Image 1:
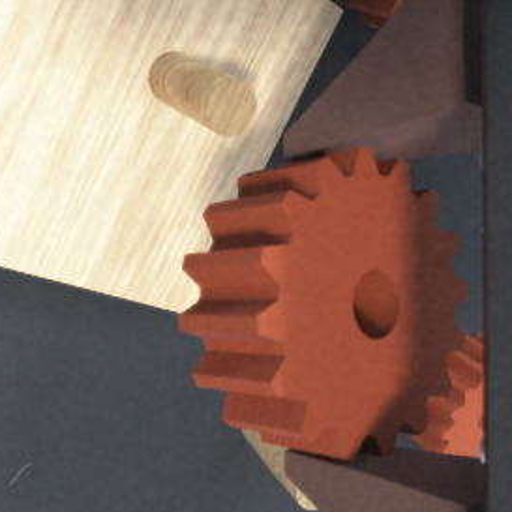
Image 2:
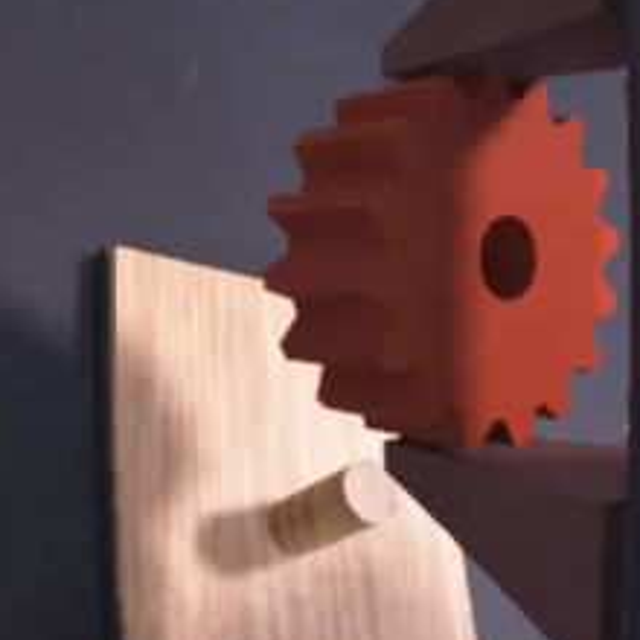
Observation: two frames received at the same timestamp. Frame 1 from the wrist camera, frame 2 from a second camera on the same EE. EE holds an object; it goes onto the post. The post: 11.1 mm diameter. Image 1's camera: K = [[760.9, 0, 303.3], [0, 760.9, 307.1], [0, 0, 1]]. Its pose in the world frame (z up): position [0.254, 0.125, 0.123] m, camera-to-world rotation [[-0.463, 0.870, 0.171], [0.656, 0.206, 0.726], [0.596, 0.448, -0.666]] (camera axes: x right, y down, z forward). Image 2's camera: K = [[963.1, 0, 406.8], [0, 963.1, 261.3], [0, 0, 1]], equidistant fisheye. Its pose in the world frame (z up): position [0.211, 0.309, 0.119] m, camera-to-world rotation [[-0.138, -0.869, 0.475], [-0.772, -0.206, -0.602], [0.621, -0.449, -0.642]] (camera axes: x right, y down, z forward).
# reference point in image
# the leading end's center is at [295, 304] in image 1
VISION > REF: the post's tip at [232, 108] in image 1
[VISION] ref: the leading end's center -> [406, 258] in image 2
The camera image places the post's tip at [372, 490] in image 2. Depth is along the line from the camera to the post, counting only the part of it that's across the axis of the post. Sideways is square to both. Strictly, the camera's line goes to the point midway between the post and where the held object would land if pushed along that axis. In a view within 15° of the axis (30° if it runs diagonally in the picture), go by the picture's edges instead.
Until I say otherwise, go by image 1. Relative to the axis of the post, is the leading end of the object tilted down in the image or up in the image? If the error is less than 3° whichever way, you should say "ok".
down

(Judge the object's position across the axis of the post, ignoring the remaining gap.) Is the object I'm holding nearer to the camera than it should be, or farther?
It's farther than it should be.

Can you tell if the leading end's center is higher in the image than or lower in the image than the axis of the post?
lower
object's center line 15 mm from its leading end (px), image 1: [355, 304]
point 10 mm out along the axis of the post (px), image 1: [261, 123]
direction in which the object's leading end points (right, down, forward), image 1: [-0.68, 0.00, 0.73]
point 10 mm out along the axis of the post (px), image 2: [410, 472]
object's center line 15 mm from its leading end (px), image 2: [481, 258]
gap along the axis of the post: 28.3 mm
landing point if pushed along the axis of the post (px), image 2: [300, 335]
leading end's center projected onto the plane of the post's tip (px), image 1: [215, 244]
